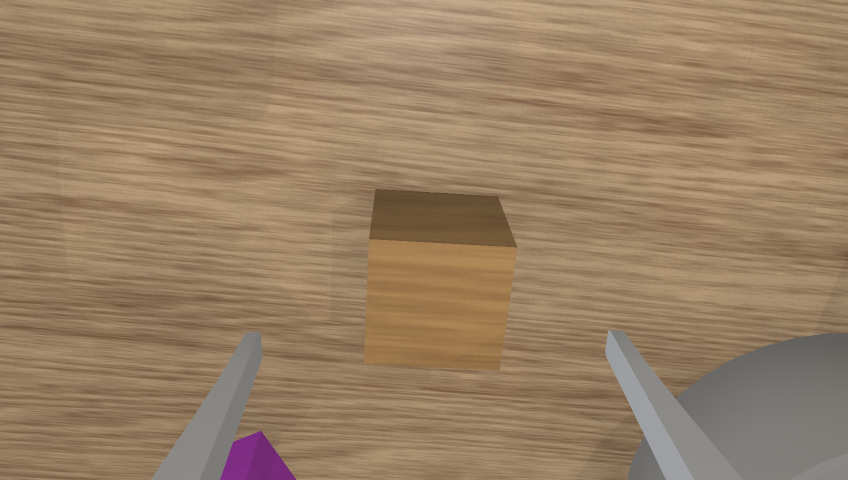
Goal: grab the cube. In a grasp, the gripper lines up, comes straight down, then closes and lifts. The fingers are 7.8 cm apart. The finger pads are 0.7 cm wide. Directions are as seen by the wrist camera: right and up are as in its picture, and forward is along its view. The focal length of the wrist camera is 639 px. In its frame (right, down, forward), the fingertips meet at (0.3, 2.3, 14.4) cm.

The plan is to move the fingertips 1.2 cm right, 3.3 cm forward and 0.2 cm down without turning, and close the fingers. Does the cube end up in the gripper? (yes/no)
yes
